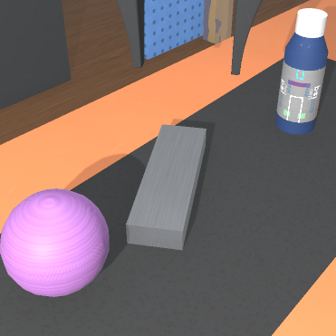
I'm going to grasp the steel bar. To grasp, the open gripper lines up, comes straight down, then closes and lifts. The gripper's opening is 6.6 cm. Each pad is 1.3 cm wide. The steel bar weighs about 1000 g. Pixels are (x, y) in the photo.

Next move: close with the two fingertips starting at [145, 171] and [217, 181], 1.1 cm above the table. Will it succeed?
Yes.
